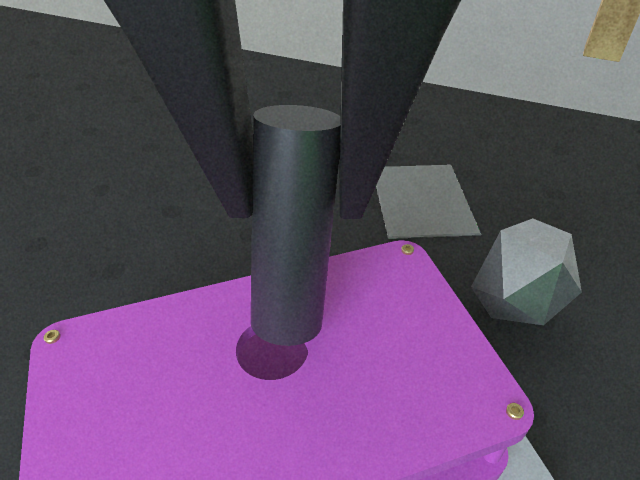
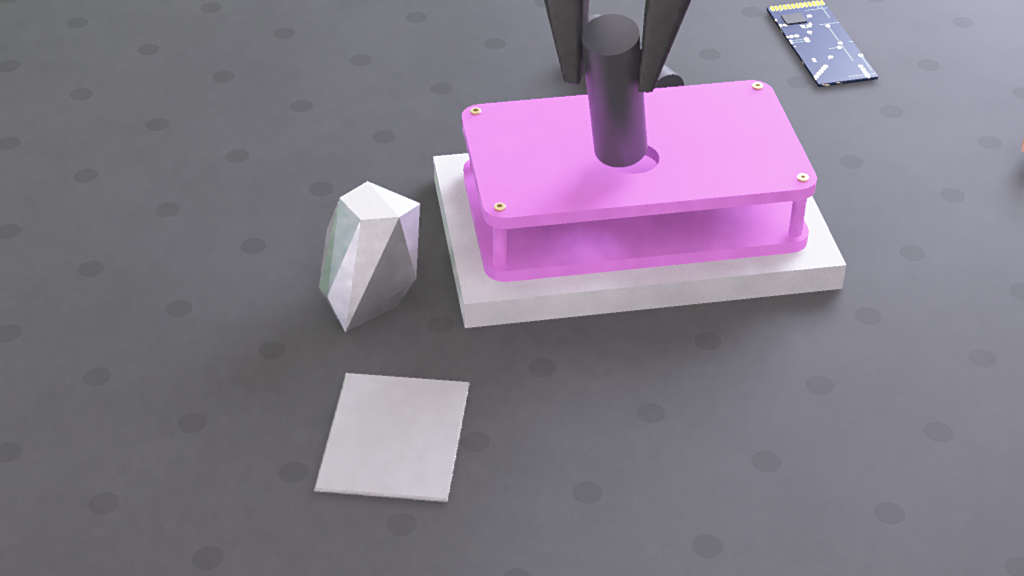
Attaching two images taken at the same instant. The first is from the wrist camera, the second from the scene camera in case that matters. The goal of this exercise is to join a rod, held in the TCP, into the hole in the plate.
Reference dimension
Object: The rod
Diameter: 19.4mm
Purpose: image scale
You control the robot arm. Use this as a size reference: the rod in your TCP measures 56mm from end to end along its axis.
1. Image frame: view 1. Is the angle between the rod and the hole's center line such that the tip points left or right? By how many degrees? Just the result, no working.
6 degrees left
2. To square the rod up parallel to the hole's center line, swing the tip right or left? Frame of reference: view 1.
Right
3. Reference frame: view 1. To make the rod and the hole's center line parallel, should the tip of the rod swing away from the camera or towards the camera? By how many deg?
13 degrees away
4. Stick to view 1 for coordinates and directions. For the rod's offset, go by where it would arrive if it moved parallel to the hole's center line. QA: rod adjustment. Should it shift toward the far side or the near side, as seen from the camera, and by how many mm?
Near side, 3.3 mm
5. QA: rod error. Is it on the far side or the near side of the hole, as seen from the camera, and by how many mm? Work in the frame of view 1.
Far side, 3.3 mm
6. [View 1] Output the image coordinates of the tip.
(286, 321)
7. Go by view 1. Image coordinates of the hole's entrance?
(272, 347)
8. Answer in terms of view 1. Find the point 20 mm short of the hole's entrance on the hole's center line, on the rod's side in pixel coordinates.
(267, 300)
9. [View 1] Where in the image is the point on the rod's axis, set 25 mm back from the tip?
(291, 241)
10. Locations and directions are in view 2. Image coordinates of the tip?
(620, 147)
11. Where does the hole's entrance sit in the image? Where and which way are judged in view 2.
(632, 157)
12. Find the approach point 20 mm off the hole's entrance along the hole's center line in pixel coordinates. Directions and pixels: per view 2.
(634, 111)
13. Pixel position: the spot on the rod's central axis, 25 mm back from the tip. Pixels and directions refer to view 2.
(616, 99)
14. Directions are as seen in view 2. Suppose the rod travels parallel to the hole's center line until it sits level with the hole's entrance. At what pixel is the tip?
(619, 162)
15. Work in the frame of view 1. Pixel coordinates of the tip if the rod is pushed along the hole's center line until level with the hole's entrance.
(287, 336)
